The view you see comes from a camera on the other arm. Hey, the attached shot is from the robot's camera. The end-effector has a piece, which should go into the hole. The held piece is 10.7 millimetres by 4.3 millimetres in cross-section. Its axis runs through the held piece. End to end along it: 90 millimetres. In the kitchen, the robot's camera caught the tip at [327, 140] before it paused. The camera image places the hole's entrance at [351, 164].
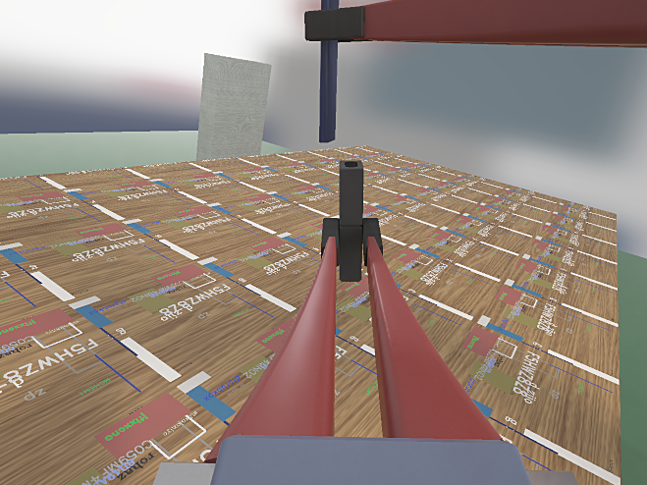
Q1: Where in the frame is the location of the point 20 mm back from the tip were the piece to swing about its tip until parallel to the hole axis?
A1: [326, 94]
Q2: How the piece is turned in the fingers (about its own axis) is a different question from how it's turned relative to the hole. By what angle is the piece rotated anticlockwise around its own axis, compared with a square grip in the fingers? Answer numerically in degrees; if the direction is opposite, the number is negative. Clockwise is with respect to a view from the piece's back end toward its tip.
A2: 6
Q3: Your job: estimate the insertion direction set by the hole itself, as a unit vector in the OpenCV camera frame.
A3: [0.01, 0.94, 0.35]
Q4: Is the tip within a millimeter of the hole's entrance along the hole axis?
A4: No
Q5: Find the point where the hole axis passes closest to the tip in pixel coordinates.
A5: [351, 141]
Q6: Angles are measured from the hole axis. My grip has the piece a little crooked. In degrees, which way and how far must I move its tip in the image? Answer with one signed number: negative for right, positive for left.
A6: -2°
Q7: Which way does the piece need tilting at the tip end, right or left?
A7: Right
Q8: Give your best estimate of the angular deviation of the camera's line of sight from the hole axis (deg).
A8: 77
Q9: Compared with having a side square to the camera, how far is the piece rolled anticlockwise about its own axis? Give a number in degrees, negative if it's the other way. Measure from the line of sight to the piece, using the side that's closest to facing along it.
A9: -27
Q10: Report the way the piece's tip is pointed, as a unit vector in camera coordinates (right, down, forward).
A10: [-0.02, 0.92, 0.38]
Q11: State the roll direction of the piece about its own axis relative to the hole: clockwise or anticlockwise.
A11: Clockwise
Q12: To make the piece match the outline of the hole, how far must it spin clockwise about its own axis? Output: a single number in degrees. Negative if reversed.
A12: -26
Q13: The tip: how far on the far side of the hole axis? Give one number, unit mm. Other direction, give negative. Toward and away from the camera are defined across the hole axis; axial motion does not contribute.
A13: 2.9
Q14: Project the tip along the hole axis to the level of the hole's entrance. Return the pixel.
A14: [327, 163]
